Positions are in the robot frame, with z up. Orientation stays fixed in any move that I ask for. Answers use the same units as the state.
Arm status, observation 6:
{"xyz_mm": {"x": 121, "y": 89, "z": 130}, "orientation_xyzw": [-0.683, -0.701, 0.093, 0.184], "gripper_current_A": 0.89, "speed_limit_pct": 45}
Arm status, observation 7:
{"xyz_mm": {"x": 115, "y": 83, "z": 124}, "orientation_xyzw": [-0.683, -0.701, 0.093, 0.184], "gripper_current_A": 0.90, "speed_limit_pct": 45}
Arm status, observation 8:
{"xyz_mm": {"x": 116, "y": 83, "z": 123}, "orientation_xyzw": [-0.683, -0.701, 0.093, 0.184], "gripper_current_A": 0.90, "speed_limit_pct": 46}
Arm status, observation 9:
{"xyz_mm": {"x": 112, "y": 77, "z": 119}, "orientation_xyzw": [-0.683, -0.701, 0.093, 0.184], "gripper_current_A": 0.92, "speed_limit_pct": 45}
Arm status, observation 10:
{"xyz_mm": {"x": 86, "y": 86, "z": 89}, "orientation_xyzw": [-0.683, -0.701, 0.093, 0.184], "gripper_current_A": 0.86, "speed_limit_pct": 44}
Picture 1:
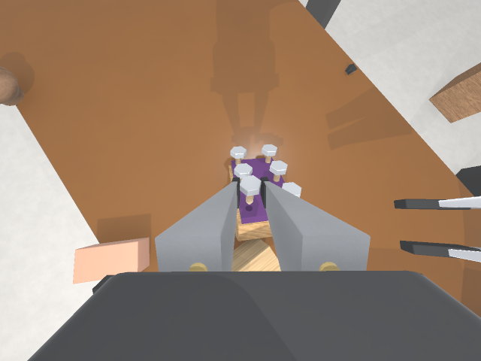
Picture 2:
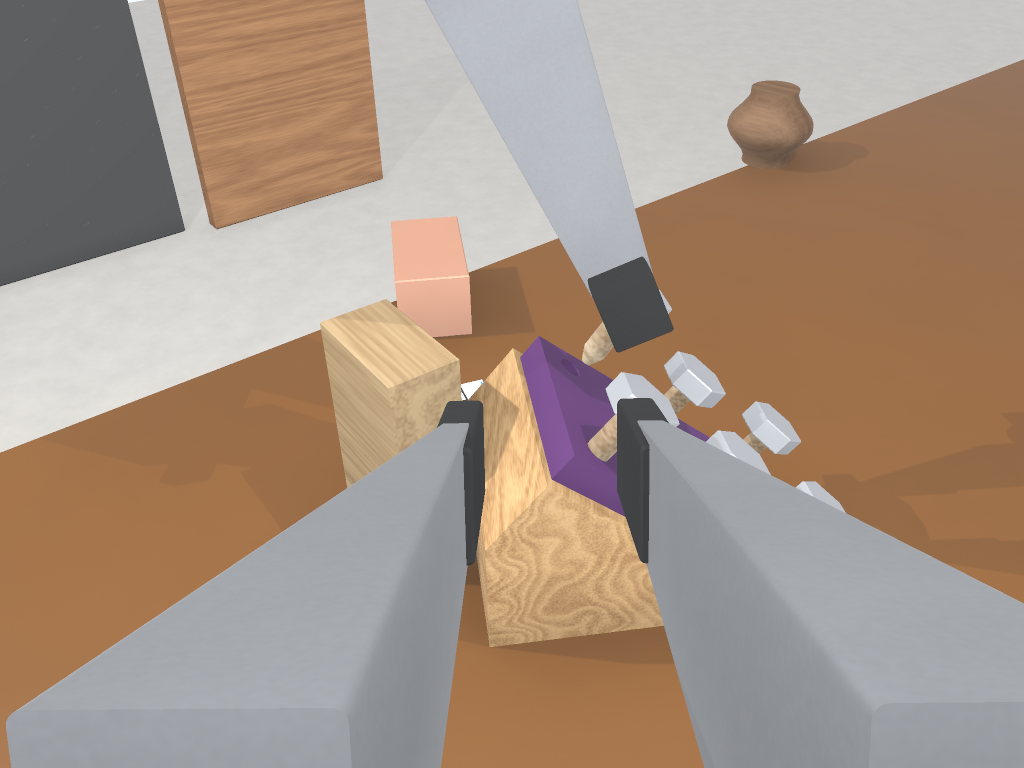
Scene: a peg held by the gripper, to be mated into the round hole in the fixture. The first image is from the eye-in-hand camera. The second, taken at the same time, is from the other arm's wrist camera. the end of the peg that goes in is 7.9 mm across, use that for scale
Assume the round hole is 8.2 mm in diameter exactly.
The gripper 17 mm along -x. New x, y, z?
{"x": 69, "y": 86, "z": 89}
